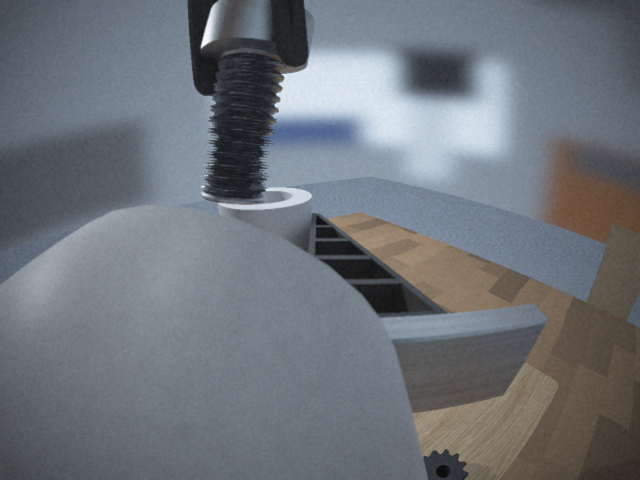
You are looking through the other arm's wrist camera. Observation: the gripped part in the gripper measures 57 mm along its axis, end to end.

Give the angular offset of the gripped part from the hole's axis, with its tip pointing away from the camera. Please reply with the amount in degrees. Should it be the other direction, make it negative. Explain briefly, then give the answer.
If it were straight, the gripped part would be seen about 77° from end-on
It's seen about 81° from end-on
Its rear end leans 81 - 77 = 4° away from the camera, so its tip points toward the camera
Final answer: -4

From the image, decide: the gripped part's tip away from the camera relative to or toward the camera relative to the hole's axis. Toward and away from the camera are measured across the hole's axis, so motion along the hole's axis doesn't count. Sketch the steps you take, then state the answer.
Tip at (233, 198), hole at (264, 196)
Gap along the axis ≈ 5.0 mm
Pushed straight in, it lands at (234, 215)
Its miss has a component of 15.5 px toward the camera
Scale that way ≈ 0.75 px/mm
Offset = 15.5 / 0.75 = 20.7 mm
Final answer: Toward

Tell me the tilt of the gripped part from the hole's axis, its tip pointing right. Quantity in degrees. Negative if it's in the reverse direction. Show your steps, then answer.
Tip at (233, 198)
50 mm back along its center line: (259, 32)
If it were straight, that would be at (229, 27)
The difference has a component of 30.7 px right
At about 3.53 px/mm, that's 30.7 / 3.53 = 8.7 mm
Its rear end leans asin(8.7 / 50) = 10° that way, so its tip points left
Final answer: -10
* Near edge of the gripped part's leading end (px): (231, 204)
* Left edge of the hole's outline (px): (236, 199)
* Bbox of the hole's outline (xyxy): [236, 190, 293, 203]
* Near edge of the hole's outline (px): (266, 203)
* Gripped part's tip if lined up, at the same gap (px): (264, 183)
